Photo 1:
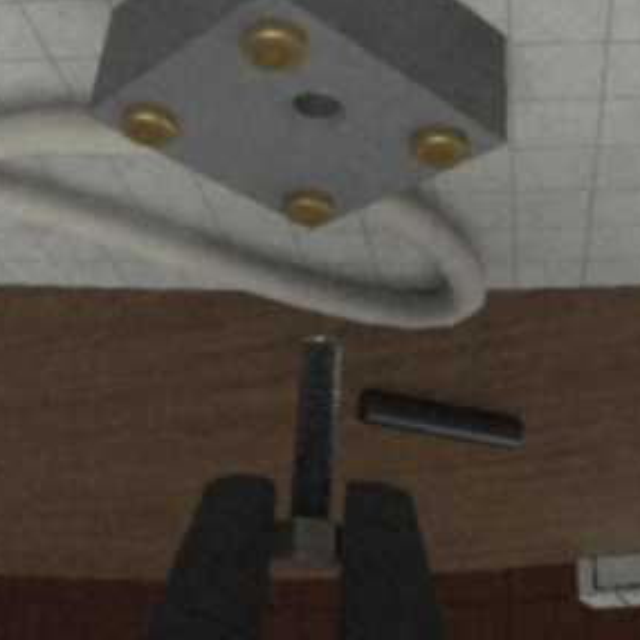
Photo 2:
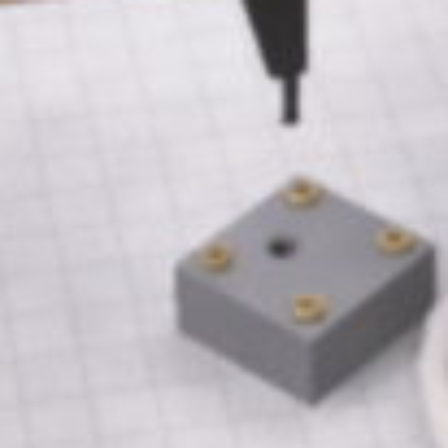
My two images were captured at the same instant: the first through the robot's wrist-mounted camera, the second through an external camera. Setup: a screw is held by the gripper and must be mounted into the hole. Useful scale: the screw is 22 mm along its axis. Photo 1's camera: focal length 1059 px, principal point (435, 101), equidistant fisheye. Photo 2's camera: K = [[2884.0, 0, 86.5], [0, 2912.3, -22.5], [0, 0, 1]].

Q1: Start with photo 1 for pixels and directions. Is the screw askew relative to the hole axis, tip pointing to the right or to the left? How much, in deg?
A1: 0°
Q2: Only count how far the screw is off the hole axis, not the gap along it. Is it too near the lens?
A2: No
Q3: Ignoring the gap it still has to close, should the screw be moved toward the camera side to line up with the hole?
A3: Yes
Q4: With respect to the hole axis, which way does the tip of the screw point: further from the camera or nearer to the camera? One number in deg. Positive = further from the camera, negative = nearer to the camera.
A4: 0
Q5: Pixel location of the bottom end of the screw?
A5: (321, 343)
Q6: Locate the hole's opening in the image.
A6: (315, 111)
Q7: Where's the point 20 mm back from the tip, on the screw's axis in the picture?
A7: (308, 542)
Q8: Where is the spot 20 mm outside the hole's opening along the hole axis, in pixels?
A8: (299, 277)
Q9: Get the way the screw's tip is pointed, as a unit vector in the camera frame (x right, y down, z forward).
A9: [0.02, -0.82, 0.57]
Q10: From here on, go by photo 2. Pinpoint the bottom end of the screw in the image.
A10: (289, 121)
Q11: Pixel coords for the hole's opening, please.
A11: (282, 246)
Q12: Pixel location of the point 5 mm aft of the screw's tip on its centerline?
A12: (289, 98)
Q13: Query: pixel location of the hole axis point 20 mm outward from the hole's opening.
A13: (280, 158)
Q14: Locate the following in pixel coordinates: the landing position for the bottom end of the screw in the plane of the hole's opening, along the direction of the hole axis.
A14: (292, 236)
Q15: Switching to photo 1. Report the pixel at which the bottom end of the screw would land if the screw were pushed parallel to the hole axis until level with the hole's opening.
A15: (339, 122)
